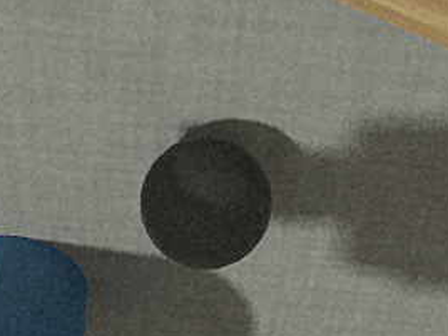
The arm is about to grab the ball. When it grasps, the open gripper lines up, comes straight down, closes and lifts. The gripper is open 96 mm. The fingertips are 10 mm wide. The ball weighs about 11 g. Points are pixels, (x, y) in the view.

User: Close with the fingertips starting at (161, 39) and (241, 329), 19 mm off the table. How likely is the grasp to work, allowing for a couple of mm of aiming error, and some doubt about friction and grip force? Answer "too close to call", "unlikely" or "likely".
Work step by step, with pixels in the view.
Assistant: Way in: clear.
The fingers overlap it by 13 mm from their tips.
Width at the pads: 31 mm
Once gripped, the pads press on it about 10° from head-on.
Weight: about 11 g
Center of mass: (206, 201), 1 mm horizontally from the middle of where it's gripped
The pads can hold that.
Answer: likely
